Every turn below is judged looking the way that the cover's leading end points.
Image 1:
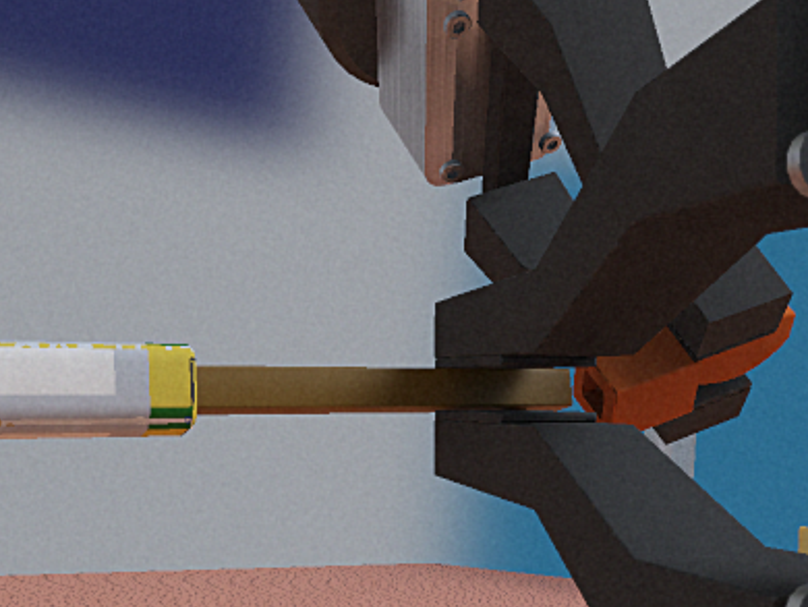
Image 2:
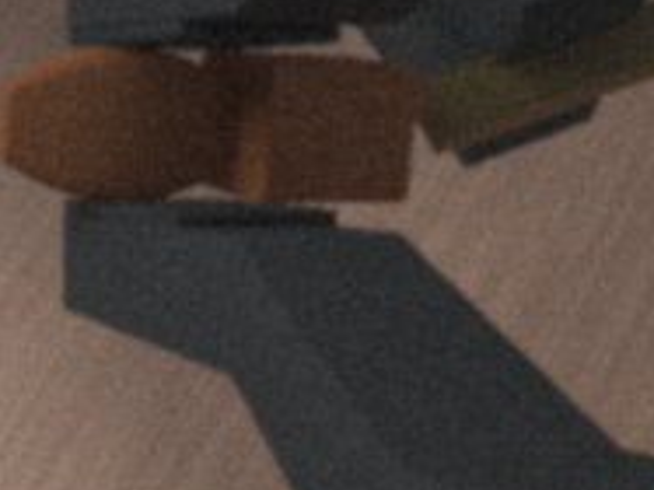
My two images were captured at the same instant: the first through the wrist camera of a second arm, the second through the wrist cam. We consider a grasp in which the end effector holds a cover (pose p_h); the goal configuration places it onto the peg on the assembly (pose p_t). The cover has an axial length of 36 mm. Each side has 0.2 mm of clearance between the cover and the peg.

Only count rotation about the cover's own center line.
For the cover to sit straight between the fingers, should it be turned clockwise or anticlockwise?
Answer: anticlockwise
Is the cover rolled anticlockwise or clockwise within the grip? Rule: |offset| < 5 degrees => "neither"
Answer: clockwise
